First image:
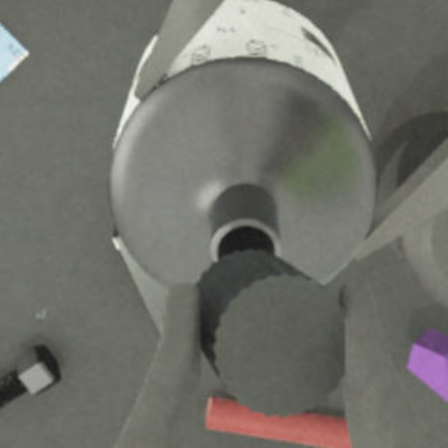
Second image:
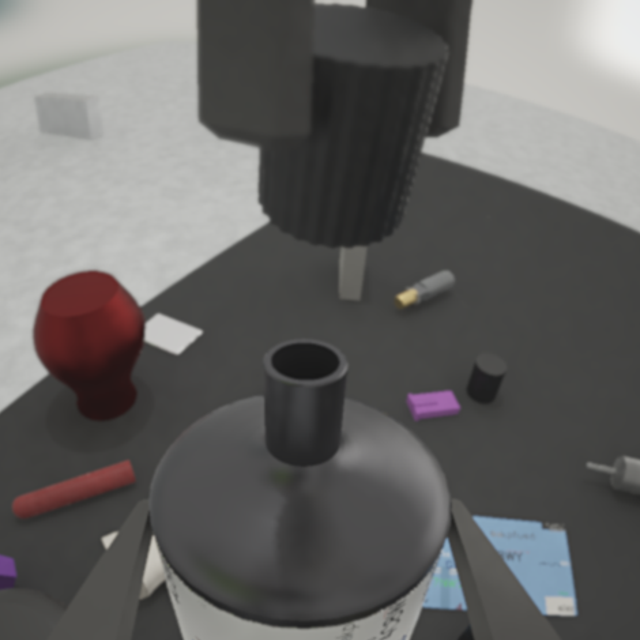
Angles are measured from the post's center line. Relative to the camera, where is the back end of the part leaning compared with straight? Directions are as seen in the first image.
Toward the camera
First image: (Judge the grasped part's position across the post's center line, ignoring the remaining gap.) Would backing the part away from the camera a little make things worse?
No
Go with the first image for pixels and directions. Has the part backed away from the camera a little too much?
No
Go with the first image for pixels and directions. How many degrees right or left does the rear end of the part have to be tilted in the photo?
11° left.
